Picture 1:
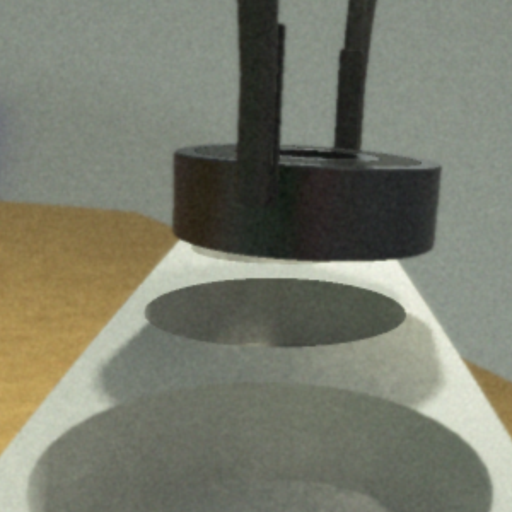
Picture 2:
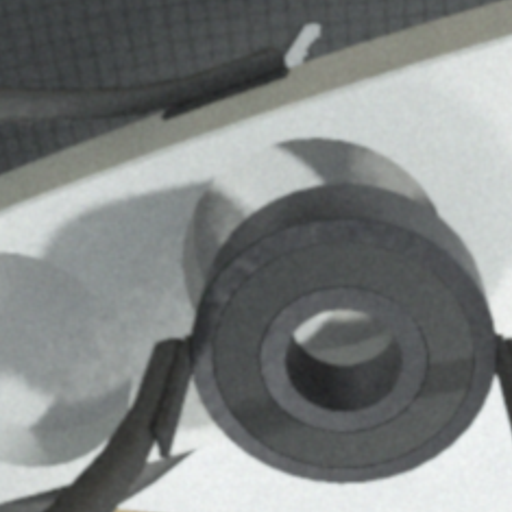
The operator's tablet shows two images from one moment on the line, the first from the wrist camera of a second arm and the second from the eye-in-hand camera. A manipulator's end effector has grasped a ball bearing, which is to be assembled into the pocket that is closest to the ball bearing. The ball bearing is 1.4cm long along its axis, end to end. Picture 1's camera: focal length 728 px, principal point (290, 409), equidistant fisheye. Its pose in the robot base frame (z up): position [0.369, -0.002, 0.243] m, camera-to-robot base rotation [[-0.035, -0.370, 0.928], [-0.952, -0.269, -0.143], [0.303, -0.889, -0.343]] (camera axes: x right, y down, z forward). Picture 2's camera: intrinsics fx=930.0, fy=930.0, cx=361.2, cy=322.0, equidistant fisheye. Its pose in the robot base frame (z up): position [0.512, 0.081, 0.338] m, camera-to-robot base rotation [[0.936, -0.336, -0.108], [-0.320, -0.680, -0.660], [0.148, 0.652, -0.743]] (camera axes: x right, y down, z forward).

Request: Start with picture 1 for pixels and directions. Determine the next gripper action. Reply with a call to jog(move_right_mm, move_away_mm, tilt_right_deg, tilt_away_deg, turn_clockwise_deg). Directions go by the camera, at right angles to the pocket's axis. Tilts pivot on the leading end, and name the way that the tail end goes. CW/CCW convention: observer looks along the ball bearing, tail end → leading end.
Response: jog(-4.7, -3.3, -2, 2, 0)
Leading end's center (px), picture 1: (303, 232)
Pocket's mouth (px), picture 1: (275, 306)
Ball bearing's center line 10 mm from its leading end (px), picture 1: (306, 174)
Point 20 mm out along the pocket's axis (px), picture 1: (276, 190)
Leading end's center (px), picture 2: (344, 318)
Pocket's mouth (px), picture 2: (315, 267)
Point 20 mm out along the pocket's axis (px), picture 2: (313, 320)
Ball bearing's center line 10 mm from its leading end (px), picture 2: (343, 350)
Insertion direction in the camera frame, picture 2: [-0.03, -0.44, 0.90]
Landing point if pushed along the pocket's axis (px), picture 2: (343, 286)
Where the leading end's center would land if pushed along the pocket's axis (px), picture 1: (302, 302)

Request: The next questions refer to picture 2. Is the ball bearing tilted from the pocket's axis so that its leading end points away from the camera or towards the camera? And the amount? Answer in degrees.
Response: 2 degrees towards
